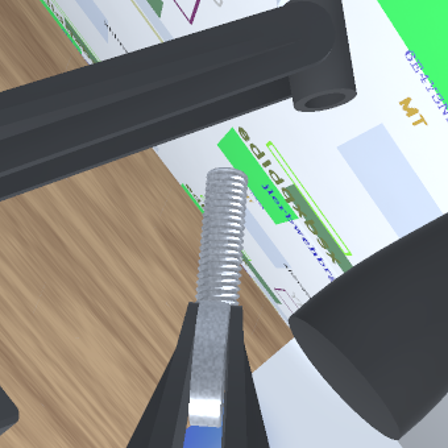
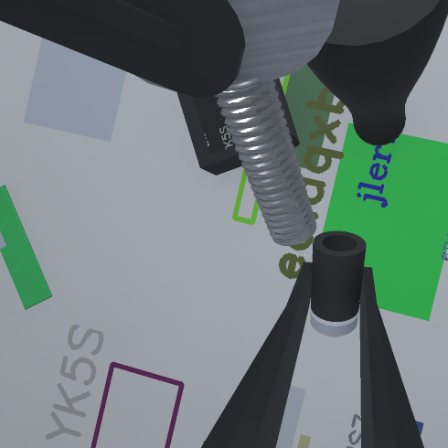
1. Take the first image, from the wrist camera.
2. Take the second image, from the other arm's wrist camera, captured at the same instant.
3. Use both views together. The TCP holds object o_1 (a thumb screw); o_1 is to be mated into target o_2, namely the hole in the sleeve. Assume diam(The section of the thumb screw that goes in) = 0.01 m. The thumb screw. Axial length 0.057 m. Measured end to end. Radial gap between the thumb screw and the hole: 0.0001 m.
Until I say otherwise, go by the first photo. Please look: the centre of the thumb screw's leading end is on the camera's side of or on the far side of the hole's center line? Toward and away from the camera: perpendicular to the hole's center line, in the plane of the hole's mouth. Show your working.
The first photo: tip at [227, 176], hole at [325, 100]
The second photo: tip at [294, 231], hole at [339, 242]
Let g be the gap along the axis, d the offset away from the first photo's camera, and s the offset to the right in the first photo
s ≈ -25.9 mm
In the first photo it looks 11.5 mm out along the axis: 0.96 g + 0.29 d + 0.03 s = 11.5
In the second photo it looks -9.7 mm across the axis (right is positive): 0.99 d - 0.13 s = -9.7
Solving: g = 16.8 mm, d = -13.2 mm
Final answer: Camera's side
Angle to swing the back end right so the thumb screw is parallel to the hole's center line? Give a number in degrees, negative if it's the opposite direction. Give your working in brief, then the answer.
Tip at [227, 176]
50 mm back along its center line: [209, 394]
If it were straight, that would be at [262, 388]
The difference has a component of 44.5 px left
At about 4.47 px/mm, that's 44.5 / 4.47 = 10.0 mm
Its back end leans asin(10.0 / 50) = 12° that way, so its tip points right
Final answer: +12
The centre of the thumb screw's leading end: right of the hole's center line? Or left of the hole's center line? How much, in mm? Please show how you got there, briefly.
Tip at [227, 176], hole at [325, 100]
Gap along the axis ≈ 16.6 mm
Pushed straight in, it lands at [216, 105]
Its miss has a component of 108.2 px left
Scale that way ≈ 4.18 px/mm
Offset = 108.2 / 4.18 = 25.9 mm
Final answer: 25.9 mm left
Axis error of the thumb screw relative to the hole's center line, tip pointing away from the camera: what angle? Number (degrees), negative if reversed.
+16
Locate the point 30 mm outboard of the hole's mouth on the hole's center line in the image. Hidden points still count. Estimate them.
[344, 219]
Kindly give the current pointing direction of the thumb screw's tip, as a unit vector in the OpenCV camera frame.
[0.07, -0.97, 0.24]
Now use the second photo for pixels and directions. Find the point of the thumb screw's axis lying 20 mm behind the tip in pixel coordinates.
[264, 145]
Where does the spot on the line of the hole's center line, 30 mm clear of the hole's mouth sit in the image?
[347, 140]
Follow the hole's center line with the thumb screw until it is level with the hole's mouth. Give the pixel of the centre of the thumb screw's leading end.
[294, 295]
